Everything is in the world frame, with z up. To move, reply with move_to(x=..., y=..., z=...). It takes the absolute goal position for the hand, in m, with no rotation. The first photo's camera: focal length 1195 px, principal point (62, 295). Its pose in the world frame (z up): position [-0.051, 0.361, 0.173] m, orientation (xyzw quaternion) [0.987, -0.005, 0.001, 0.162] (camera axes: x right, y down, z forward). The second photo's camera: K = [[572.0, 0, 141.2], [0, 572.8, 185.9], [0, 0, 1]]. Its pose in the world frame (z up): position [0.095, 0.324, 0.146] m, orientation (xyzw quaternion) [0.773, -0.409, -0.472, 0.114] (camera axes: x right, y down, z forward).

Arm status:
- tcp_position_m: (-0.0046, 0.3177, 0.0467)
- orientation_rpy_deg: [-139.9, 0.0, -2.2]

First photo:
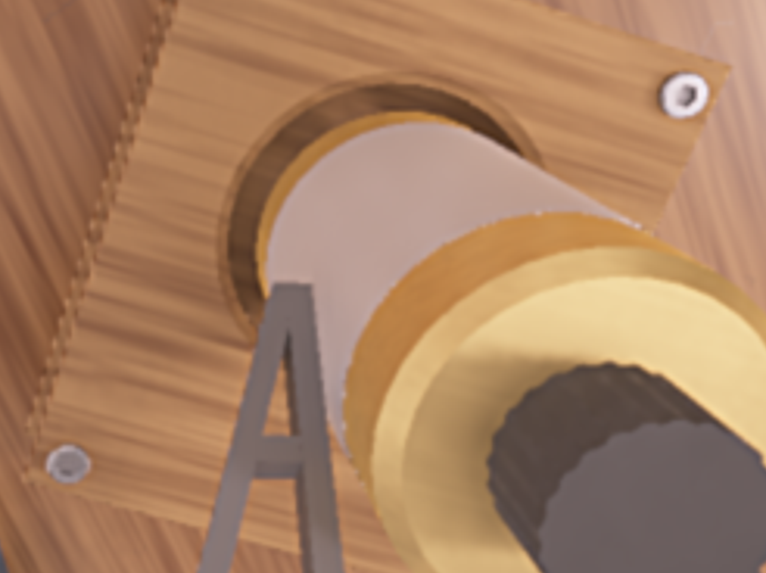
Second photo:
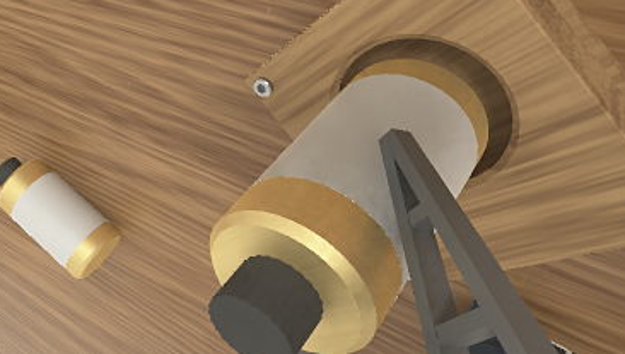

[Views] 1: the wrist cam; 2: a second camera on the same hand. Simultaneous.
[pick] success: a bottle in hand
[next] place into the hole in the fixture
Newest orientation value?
[-139.9, 0.0, -2.2]

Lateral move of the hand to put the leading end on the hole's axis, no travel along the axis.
move_to(x=-0.0046, y=0.3173, z=0.0467)

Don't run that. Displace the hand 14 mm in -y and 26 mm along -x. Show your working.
Now at (-0.0046, 0.3177, 0.0467)
Move by (-0.0260, -0.0140, 0.0000)
x: -0.0046 - 0.0260 = -0.0306
y: 0.3177 - 0.0140 = 0.3037
z: 0.0467 + 0.0000 = 0.0467
Answer: move_to(x=-0.0306, y=0.3037, z=0.0467)
